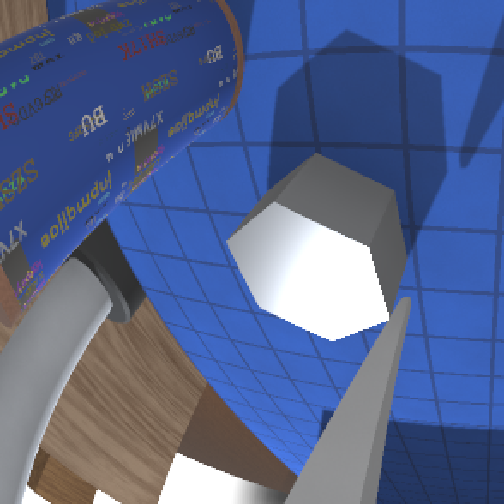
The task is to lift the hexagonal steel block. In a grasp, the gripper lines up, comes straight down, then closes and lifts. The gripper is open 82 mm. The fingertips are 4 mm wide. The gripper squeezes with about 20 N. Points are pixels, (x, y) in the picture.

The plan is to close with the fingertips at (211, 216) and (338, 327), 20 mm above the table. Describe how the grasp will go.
A finger catches its edge, and pushes it aside.
